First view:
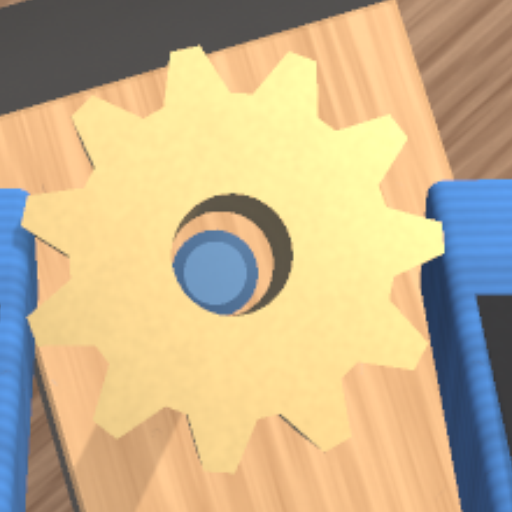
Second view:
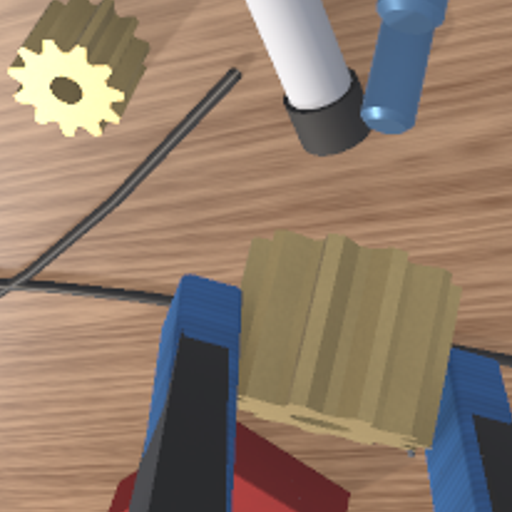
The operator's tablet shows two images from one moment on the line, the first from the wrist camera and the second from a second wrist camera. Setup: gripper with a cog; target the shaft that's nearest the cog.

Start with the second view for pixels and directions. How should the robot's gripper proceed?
It's lined up and straight, so slide it straight on.
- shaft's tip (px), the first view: (215, 273)
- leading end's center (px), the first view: (220, 264)
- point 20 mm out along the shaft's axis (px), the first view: (221, 267)
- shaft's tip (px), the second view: (385, 126)
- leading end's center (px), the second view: (355, 267)
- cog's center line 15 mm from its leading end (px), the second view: (334, 363)
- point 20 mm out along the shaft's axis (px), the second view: (359, 246)
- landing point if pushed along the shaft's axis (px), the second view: (386, 127)
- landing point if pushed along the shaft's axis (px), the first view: (213, 271)
